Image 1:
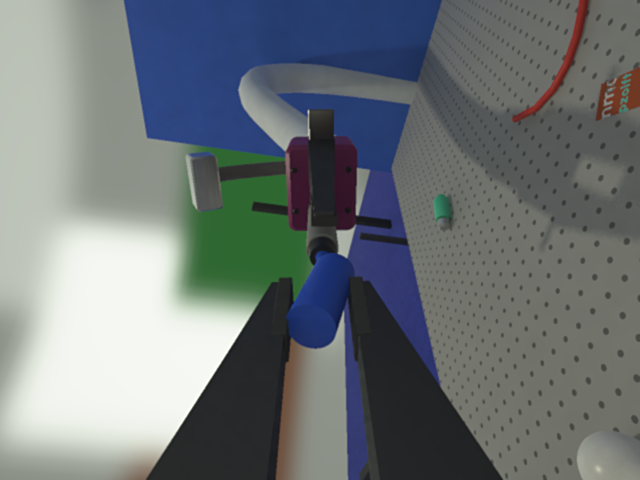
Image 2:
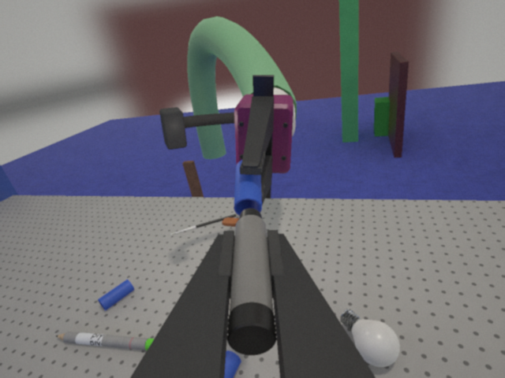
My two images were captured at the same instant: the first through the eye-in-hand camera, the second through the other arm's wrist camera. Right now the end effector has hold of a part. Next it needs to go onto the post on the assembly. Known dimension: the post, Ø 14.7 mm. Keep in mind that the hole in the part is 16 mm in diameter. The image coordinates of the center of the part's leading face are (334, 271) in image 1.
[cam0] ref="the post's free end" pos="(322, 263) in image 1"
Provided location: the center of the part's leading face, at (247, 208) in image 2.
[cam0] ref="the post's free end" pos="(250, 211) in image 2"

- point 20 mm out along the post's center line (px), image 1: (323, 283)
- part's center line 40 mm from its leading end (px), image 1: (312, 322)
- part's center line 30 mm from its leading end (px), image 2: (248, 179)
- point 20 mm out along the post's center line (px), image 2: (250, 196)
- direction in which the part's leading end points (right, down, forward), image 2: [0.01, 0.66, -0.75]
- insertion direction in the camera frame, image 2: [0.01, 0.46, -0.89]
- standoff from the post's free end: 12 mm
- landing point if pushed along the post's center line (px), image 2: (247, 218)
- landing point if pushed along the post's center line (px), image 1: (333, 259)
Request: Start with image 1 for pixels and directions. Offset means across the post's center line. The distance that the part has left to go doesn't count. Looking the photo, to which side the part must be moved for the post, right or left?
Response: Left
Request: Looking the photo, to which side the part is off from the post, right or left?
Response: Right
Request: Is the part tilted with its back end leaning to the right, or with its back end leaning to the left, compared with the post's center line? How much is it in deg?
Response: left, 14 deg
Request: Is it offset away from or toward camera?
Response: Toward
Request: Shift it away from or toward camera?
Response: Away
